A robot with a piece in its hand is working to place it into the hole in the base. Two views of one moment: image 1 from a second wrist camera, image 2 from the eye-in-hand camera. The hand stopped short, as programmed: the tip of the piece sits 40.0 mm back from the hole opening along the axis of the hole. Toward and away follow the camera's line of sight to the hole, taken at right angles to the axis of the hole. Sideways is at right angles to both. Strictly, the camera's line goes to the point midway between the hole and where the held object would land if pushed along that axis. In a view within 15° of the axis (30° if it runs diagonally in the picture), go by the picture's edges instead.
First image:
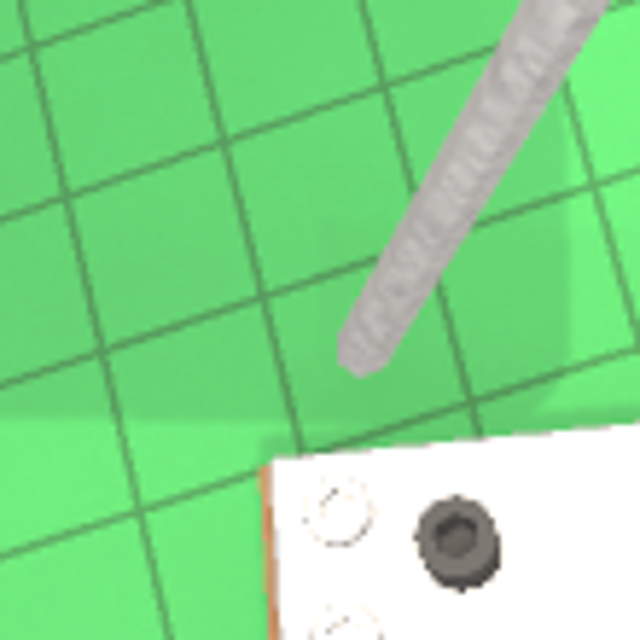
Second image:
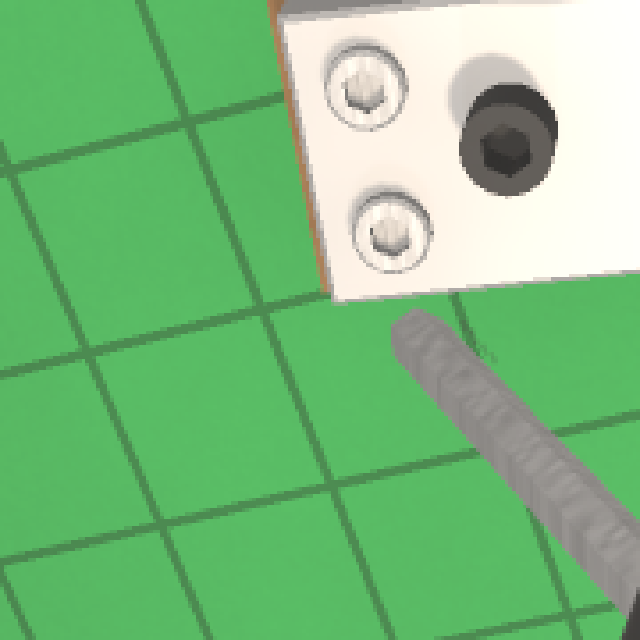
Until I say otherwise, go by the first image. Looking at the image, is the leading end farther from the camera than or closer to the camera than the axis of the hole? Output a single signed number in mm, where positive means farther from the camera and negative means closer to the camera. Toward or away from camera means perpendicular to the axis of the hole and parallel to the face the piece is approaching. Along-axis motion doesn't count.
2.0
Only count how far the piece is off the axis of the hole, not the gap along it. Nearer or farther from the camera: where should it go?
nearer
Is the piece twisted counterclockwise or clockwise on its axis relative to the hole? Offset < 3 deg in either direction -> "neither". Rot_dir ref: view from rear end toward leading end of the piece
Clockwise
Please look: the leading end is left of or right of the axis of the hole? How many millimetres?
Left, 1.0 mm
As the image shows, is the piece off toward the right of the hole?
No
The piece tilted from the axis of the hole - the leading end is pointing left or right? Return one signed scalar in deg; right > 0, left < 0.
-20
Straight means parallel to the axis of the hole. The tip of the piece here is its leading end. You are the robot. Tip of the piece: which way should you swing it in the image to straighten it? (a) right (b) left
a
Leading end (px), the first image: [359, 353]
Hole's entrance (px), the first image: [456, 536]
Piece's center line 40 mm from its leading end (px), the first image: [543, 40]
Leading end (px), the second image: [416, 336]
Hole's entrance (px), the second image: [506, 150]
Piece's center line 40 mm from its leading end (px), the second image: [629, 564]
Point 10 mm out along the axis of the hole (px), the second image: [493, 195]
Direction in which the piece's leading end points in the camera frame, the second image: [-0.35, -0.41, 0.84]
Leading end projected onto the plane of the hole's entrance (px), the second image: [479, 130]
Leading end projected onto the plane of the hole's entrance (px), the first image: [433, 518]
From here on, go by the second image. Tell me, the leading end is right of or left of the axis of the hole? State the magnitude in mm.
Left, 2.1 mm
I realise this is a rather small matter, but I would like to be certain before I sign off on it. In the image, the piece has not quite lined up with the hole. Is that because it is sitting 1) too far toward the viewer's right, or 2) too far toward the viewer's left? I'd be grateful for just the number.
2
